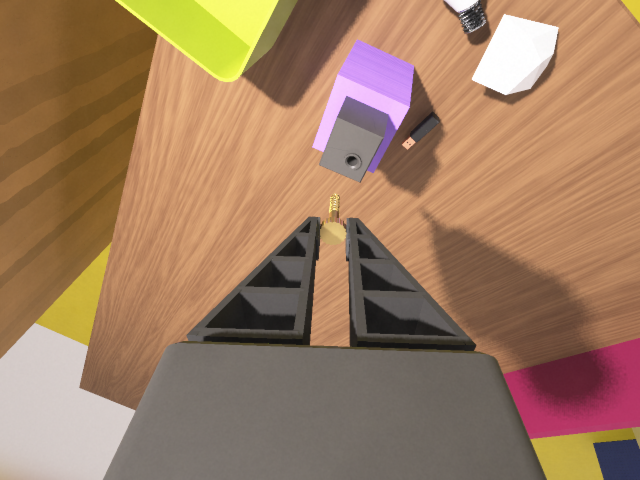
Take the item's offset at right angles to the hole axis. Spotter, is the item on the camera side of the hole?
No
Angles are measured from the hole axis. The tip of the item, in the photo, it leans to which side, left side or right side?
left
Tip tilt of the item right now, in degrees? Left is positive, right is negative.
+6°
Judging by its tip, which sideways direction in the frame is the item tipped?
Left
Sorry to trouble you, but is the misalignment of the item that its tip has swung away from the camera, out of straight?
Yes
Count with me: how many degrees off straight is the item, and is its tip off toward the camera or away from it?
15 degrees, away from the camera.
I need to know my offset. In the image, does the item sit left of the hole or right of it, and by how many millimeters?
Left of it, 3.5 mm
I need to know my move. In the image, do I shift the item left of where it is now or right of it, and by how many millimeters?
Right of it, 3.5 mm
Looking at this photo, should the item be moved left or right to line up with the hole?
It should be moved right.
